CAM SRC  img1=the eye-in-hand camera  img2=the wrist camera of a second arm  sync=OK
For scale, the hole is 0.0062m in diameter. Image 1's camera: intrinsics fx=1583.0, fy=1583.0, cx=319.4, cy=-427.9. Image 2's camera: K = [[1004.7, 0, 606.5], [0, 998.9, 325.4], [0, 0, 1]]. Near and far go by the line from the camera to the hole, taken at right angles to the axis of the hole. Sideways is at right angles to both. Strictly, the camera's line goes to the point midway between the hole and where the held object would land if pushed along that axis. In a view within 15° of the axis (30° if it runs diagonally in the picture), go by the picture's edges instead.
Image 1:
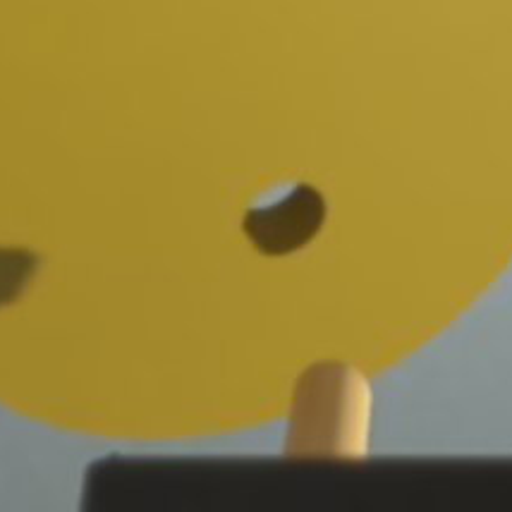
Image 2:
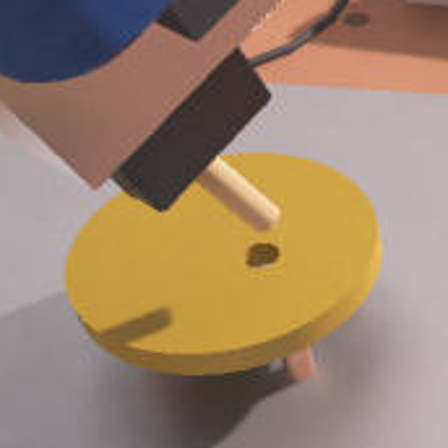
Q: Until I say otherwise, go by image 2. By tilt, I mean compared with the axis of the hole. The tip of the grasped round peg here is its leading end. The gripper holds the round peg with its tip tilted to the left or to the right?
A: The tip is tilted to the right.
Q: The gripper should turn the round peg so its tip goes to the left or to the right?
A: So the tip goes to the left.
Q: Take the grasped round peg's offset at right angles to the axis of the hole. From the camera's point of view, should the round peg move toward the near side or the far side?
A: Toward the far side.
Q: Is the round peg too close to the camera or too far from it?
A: Too close
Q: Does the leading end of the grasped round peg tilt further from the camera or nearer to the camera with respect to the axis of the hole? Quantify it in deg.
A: 0 degrees
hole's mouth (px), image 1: [284, 219]
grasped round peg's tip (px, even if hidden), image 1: [332, 389]
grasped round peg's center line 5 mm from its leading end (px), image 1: [325, 439]
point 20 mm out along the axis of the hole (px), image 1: [389, 457]
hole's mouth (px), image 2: [260, 255]
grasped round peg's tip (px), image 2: [269, 221]
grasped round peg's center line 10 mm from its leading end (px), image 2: [224, 184]
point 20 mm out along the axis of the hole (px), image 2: [231, 157]
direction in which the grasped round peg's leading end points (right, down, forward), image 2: [0.40, 0.48, 0.78]
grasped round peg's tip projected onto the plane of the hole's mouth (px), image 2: [282, 267]
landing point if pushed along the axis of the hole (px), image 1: [285, 278]
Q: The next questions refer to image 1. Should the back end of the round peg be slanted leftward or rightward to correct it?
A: It should be slanted rightward.
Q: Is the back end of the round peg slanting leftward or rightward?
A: It slants leftward.
